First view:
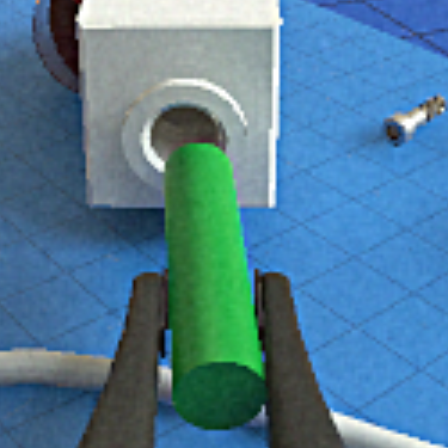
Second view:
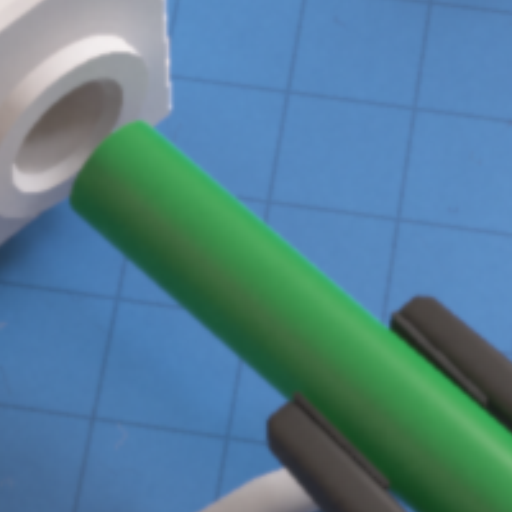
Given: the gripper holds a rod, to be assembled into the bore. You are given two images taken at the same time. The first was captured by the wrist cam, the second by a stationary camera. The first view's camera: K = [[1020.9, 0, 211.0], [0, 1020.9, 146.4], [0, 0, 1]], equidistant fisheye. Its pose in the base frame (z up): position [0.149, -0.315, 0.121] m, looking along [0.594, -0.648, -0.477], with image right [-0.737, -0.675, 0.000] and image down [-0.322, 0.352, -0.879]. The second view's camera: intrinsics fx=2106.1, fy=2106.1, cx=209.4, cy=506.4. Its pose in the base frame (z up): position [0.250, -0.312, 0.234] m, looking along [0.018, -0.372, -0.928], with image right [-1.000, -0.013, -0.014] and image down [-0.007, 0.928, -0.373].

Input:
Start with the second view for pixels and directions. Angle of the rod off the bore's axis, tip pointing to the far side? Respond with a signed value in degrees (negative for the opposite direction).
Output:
-1
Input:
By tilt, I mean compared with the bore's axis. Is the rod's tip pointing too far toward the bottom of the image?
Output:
Yes
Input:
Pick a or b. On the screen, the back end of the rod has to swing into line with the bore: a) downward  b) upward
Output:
a
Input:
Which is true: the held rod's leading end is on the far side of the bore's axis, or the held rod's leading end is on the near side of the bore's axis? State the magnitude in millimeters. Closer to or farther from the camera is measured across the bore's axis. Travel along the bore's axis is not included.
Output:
Far side, 5.5 mm
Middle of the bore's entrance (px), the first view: [184, 140]
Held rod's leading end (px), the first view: [197, 173]
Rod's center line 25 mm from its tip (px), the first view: [204, 245]
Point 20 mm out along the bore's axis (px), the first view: [181, 194]
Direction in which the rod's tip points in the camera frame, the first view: [-0.06, -0.48, 0.88]
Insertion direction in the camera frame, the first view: [0.00, -0.48, 0.88]
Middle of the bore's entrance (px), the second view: [68, 136]
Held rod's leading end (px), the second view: [111, 167]
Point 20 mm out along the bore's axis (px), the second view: [185, 251]
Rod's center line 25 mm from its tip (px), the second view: [265, 302]
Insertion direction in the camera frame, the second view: [-0.67, -0.69, 0.29]
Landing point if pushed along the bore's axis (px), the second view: [88, 145]
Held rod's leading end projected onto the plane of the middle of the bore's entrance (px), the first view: [198, 163]
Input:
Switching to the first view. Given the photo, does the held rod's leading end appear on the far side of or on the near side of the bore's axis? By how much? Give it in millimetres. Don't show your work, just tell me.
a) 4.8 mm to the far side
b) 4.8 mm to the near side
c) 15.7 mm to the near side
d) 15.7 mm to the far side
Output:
a
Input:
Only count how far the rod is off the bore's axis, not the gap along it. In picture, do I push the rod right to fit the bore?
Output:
No
